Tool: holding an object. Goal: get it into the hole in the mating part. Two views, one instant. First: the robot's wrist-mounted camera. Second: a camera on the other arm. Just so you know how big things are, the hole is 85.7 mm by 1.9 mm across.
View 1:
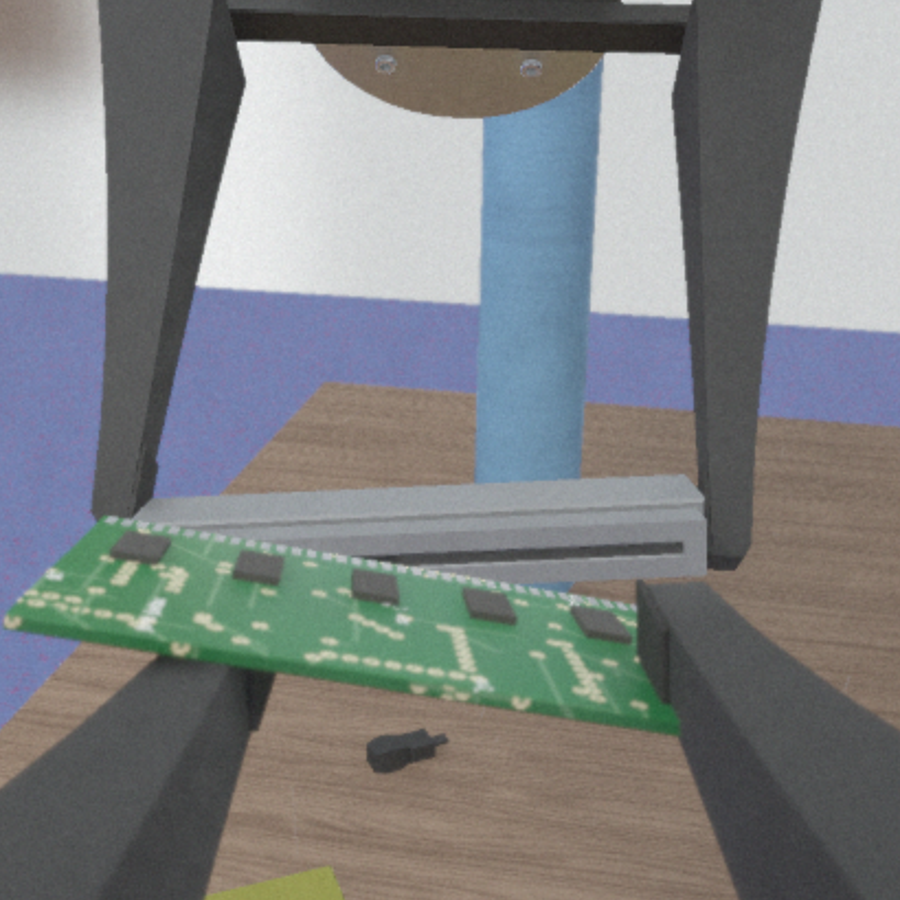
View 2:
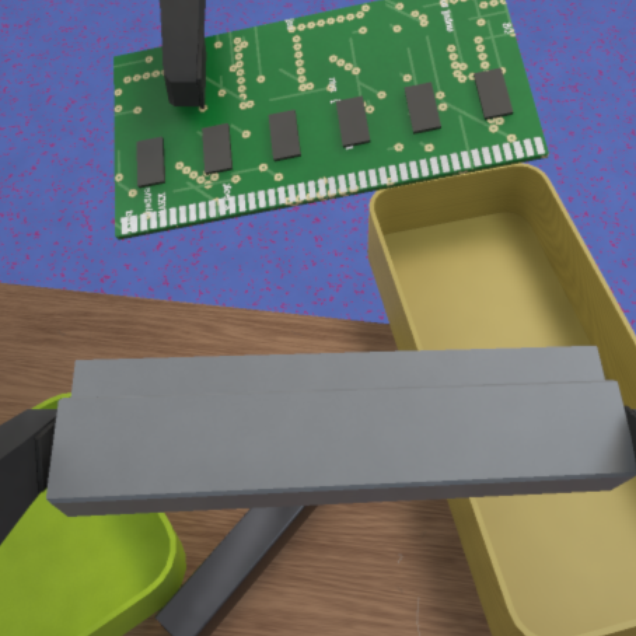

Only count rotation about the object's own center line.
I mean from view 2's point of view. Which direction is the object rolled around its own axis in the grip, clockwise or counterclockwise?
counterclockwise
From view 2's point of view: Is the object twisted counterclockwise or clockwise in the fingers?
counterclockwise
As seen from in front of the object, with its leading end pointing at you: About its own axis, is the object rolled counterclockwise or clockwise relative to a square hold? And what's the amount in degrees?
counterclockwise, 13°
